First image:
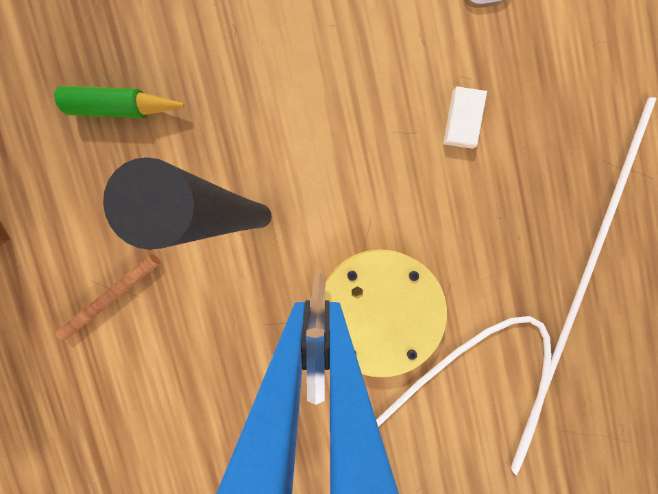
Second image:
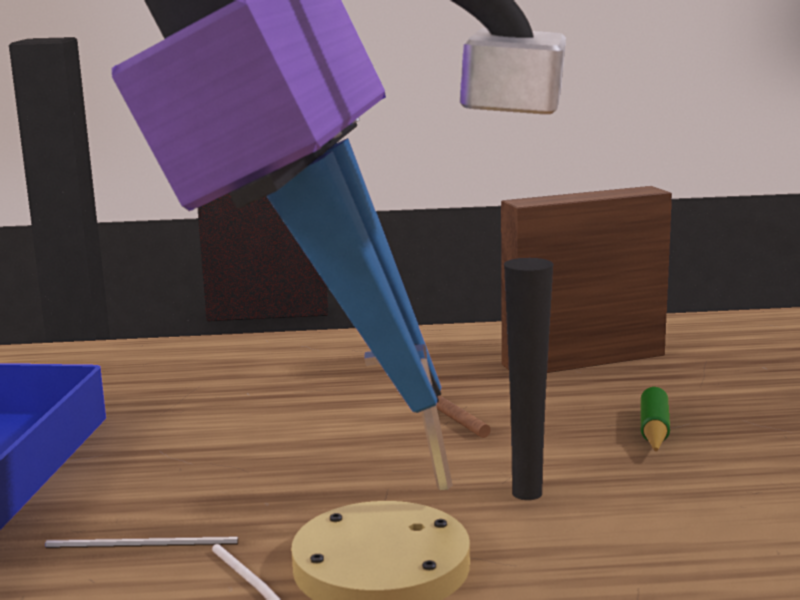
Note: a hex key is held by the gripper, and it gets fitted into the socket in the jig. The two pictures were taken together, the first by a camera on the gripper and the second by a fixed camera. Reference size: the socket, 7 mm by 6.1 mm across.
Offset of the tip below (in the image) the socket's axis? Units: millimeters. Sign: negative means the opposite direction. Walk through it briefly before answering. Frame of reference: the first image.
Tip at [320, 278], socket at [357, 292]
Gap along the axis ≈ 8.3 mm
Pushed straight in, it lands at [320, 275]
Its miss has a component of 16.8 px toward the top of the picture
Scale that way ≈ 1.84 px/mm
Offset = 16.8 / 1.84 = 9.1 mm
Final answer: -9.1
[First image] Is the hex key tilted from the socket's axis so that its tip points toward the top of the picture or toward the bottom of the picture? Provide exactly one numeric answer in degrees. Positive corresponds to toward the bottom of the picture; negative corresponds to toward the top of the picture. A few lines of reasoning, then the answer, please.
Tip at [320, 278]
50 mm back along its center line: [316, 326]
If it were straight, that would be at [314, 303]
The difference has a component of 23.7 px toward the bottom of the picture
At about 2.78 px/mm, that's 23.7 / 2.78 = 8.5 mm
Its back end leans asin(8.5 / 50) = 10° that way, so its tip points toward the top of the picture
Final answer: -10
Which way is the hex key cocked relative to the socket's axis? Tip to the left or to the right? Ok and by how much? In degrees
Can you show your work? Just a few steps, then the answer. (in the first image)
Tip at [320, 278]
50 mm back along its center line: [316, 326]
If it were straight, that would be at [314, 303]
The difference has a component of 2.3 px to the right
At about 2.84 px/mm, that's 2.3 / 2.84 = 0.8 mm
Its back end leans asin(0.8 / 50) = 1° that way, so its tip points to the left
Final answer: 1 deg left
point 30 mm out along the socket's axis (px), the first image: [362, 307]
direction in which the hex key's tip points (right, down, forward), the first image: [0.00, -0.25, 0.97]
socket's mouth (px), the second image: [416, 527]
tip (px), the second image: [445, 487]
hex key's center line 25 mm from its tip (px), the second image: [433, 432]
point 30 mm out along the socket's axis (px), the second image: [415, 458]
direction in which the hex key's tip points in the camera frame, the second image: [0.20, 0.94, 0.27]
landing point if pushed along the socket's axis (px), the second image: [445, 505]
